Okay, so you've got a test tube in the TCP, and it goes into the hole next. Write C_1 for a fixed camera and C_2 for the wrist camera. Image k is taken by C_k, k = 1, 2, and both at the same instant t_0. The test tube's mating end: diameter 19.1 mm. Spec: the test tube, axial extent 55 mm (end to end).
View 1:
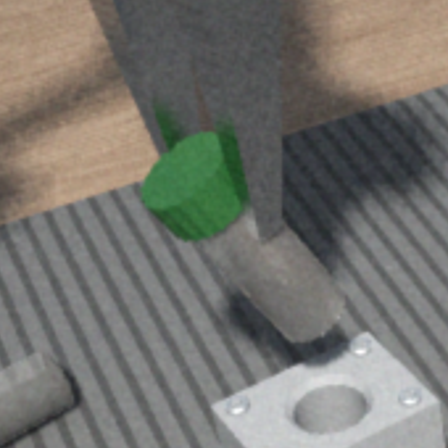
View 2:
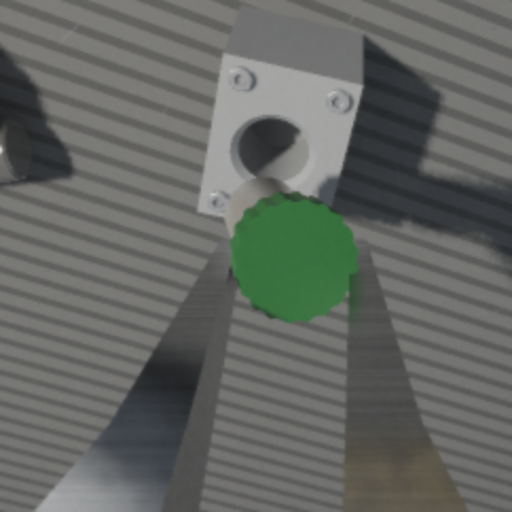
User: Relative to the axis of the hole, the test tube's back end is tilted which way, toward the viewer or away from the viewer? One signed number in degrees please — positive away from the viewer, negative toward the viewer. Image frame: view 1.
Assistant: -2
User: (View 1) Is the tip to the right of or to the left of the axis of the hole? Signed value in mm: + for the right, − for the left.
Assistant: 1
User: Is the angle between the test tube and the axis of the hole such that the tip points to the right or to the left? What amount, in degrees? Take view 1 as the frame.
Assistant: 25° right
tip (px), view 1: (316, 314)
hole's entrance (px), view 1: (329, 403)
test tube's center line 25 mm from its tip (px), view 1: (259, 252)
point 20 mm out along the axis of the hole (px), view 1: (317, 346)
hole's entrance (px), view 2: (273, 154)
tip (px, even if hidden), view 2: (263, 214)
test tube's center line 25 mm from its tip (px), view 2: (276, 232)
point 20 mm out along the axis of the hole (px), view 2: (266, 190)
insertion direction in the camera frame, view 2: [0.00, -0.54, 0.84]
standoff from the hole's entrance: 29 mm
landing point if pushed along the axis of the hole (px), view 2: (273, 159)
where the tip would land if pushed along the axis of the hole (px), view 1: (333, 399)
